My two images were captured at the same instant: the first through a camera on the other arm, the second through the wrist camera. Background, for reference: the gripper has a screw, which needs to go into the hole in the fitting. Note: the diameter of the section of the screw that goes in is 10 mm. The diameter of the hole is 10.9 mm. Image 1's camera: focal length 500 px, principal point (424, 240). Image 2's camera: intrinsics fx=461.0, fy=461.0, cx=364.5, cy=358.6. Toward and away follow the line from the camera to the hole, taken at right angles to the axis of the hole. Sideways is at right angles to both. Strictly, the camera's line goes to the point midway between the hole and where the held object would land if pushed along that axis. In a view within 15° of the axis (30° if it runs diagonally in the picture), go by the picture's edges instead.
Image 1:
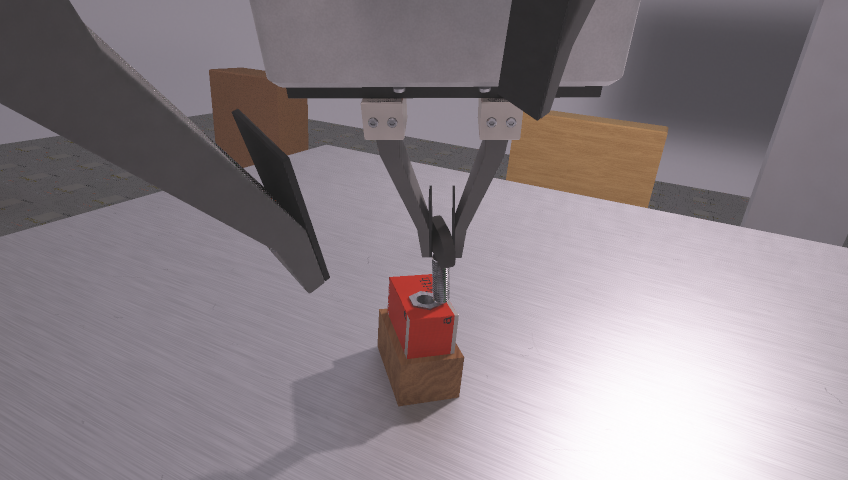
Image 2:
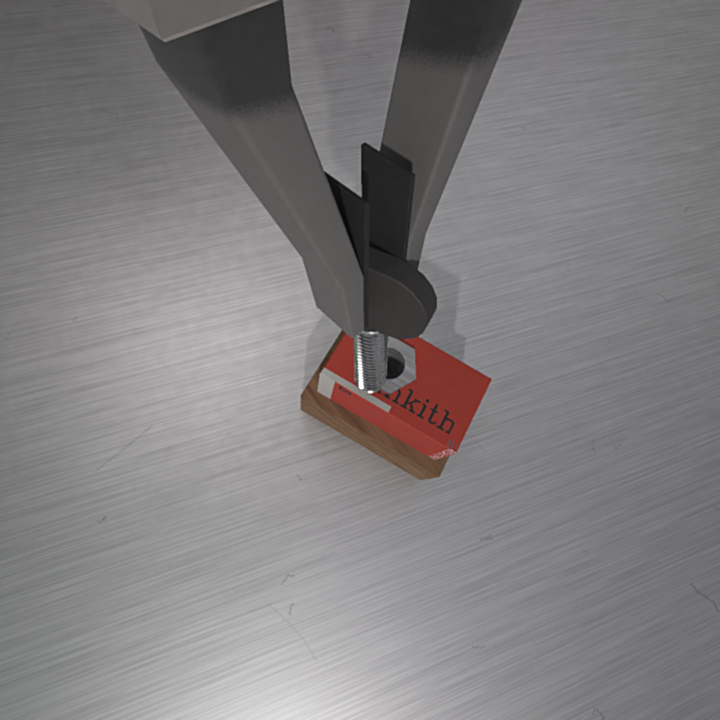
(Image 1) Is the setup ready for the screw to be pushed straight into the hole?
No. Tilt the screw's top 4.4° to the right and 16.4° further from the camera, pivoting on its lower end. Shift the screw 8.8 mm to the left and 0.6 mm nearer to the camera. Then slide it straight in.
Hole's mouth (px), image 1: (425, 299)
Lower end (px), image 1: (441, 298)
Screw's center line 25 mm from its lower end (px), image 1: (440, 266)
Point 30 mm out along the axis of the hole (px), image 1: (429, 253)
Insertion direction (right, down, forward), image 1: [-0.07, 0.91, 0.40]
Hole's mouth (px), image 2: (388, 363)
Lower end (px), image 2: (370, 379)
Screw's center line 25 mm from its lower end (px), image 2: (371, 334)
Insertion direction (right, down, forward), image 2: [-0.13, 0.29, 0.95]
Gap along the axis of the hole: 1.5 mm
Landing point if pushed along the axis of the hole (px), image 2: (369, 381)
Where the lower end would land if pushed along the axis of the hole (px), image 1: (440, 300)
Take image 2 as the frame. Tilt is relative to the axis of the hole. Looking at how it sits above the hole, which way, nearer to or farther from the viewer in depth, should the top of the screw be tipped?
Toward the viewer
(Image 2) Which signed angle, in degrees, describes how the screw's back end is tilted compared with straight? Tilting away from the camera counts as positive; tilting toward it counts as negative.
+9.7°
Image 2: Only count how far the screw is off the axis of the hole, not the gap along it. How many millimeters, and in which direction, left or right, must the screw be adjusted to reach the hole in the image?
2.3 mm, right
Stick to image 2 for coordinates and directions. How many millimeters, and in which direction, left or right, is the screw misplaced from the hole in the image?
2.3 mm, left
